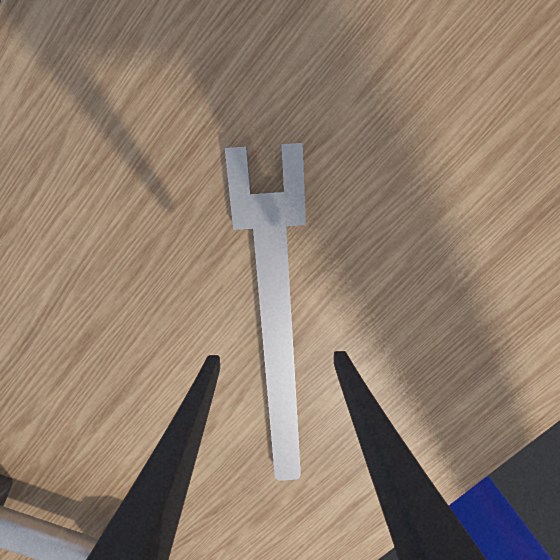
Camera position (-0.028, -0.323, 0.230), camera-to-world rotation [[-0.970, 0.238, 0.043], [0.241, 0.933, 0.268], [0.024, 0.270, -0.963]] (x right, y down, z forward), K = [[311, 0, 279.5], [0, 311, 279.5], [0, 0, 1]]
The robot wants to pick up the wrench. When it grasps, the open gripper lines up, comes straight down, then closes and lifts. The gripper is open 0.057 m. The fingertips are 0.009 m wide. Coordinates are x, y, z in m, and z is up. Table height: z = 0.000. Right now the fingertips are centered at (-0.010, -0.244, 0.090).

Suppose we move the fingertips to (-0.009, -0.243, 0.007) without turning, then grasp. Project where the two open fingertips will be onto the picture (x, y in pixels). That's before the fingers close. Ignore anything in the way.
(236, 305) and (311, 303)

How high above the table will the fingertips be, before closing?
0.007 m

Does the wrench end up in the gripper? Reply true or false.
true

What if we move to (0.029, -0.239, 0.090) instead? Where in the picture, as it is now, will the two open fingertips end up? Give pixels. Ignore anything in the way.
(149, 387) and (260, 383)

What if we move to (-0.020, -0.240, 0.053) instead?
(246, 333) and (338, 330)

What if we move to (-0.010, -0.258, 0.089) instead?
(212, 337) and (328, 333)

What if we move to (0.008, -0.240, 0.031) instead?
(210, 328) and (293, 326)

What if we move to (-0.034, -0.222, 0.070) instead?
(275, 366) and (373, 363)

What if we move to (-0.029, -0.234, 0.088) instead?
(261, 368) and (372, 364)

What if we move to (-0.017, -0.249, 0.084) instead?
(231, 343) and (341, 340)

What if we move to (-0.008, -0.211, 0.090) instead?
(234, 417) and (341, 413)
